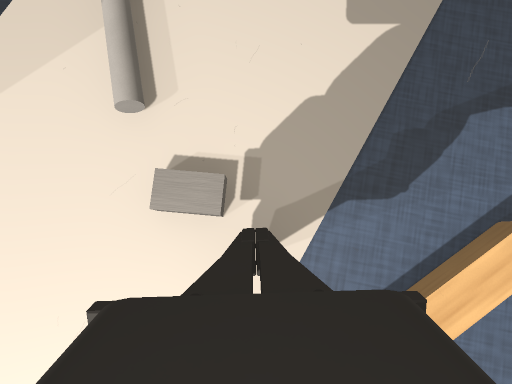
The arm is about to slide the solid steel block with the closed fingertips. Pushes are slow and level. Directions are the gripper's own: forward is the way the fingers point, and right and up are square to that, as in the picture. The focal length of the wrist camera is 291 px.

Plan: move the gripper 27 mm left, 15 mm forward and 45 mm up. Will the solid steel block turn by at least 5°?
Yes

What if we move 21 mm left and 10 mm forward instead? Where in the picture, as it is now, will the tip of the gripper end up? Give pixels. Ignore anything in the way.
(219, 238)

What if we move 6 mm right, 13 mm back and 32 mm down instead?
(268, 308)

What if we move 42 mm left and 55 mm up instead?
(173, 147)

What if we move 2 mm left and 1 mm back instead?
(252, 244)
